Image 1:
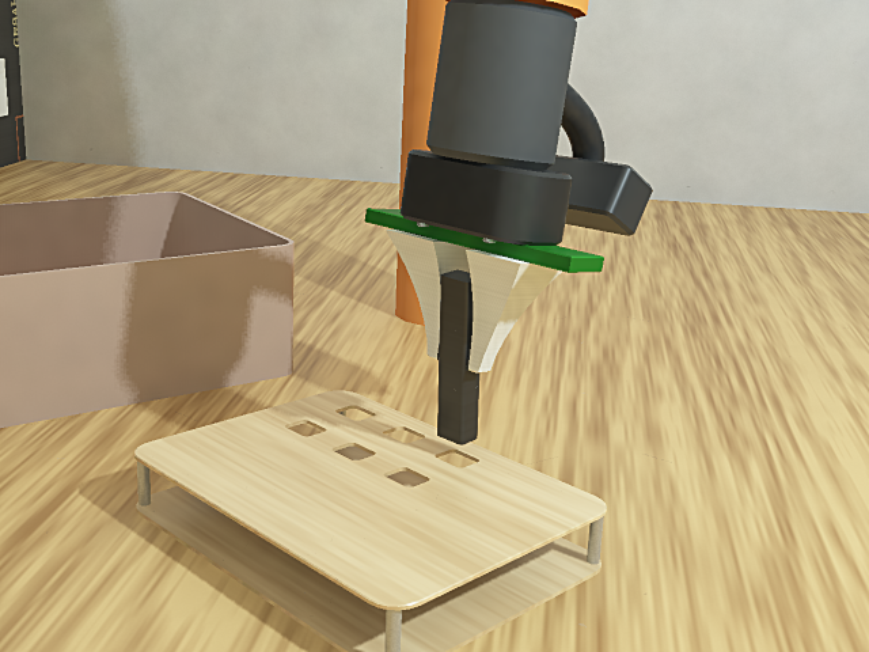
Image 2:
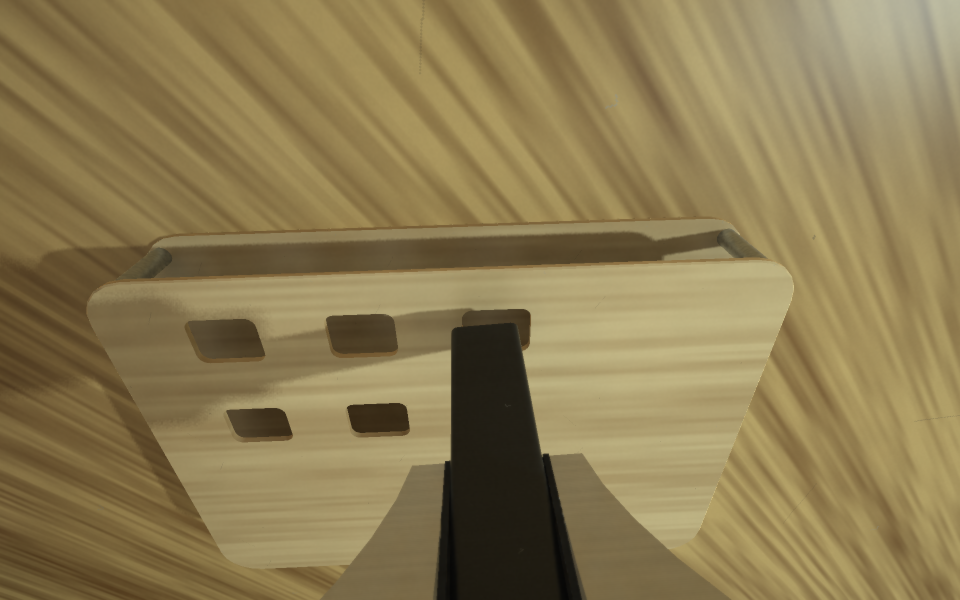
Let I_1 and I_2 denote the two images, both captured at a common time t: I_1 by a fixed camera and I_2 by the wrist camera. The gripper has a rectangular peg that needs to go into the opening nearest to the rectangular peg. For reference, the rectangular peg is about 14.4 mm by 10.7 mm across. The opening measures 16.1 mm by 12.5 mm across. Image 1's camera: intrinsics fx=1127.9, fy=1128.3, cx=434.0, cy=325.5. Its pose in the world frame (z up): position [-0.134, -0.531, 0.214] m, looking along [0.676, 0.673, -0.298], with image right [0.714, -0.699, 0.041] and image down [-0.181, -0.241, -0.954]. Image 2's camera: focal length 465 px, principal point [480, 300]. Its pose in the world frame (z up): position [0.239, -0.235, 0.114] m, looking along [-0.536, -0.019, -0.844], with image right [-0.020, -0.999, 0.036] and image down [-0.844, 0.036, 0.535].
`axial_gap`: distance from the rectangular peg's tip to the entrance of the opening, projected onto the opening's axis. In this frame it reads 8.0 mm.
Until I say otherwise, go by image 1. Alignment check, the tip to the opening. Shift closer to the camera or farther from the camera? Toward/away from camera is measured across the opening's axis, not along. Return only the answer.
closer
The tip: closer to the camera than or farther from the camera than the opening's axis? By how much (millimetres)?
farther, 3.9 mm
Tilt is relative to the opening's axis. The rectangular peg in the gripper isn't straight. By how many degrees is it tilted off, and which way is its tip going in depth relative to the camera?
2°, tip away from the camera
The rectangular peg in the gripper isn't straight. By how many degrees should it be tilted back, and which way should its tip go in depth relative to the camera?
2°, tip toward the camera
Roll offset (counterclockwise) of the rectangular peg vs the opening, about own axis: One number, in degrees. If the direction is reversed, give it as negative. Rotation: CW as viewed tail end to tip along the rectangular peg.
+3
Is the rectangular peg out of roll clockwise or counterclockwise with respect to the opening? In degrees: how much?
counterclockwise, 3°
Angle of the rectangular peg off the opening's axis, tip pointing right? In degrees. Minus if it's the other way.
+1
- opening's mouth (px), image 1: [457, 458]
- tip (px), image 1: [457, 436]
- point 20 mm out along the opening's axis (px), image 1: [459, 412]
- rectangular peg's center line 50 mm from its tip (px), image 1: [460, 320]
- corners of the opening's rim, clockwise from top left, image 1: [432, 456], [453, 448], [481, 460], [460, 468]
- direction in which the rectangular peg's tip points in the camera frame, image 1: [-0.02, 0.94, 0.33]
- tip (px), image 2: [485, 344]
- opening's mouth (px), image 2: [496, 331]
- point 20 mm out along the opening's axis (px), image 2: [503, 390]
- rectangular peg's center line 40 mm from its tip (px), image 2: [501, 518]
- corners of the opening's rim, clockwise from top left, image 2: [461, 310], [531, 308], [529, 351], [463, 353]
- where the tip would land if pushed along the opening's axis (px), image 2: [484, 323]
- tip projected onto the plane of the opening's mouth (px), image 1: [456, 454]
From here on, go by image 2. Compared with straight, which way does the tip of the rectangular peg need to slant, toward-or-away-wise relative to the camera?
Away from the camera
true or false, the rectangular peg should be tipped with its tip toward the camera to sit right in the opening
false
